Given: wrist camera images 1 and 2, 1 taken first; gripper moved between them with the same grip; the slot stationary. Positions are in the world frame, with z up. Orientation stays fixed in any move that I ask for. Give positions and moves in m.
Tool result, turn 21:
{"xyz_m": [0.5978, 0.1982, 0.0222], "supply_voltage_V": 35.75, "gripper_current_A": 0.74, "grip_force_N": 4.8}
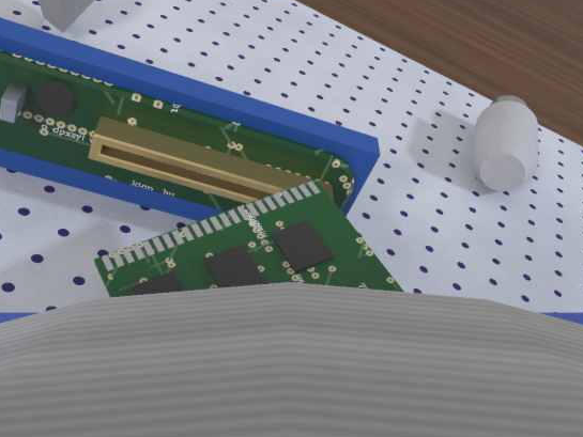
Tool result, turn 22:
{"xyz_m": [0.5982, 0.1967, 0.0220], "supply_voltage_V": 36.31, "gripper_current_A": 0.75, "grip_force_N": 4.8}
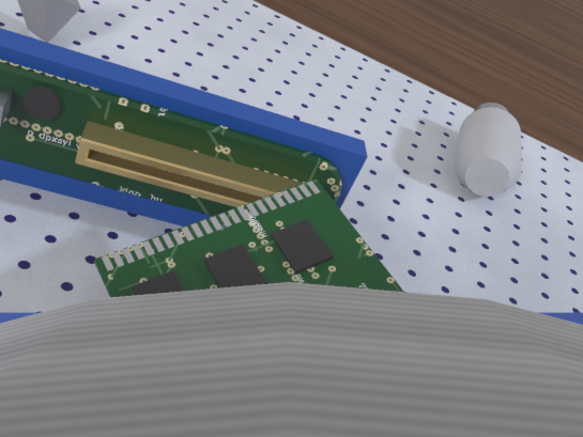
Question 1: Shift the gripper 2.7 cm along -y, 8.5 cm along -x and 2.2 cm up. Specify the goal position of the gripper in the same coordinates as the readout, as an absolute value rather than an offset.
[0.5132, 0.1697, 0.0440]

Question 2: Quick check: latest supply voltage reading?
36.31 V

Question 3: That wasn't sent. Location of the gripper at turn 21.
[0.5978, 0.1982, 0.0222]
